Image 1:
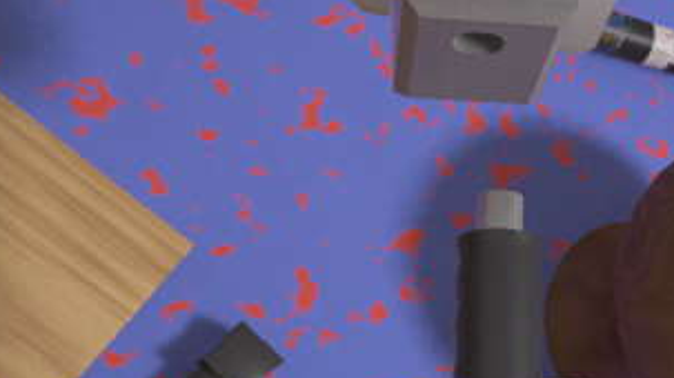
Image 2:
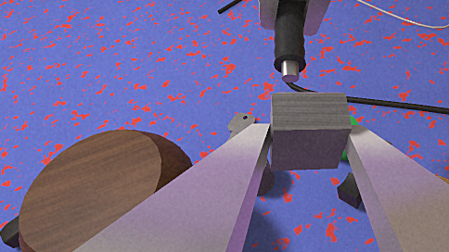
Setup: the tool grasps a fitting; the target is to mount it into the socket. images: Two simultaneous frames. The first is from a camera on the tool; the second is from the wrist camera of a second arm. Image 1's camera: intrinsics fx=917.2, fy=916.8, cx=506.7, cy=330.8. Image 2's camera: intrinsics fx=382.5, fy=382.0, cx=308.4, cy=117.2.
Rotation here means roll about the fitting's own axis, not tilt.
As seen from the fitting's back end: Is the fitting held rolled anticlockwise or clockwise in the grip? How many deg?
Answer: Clockwise, 8°
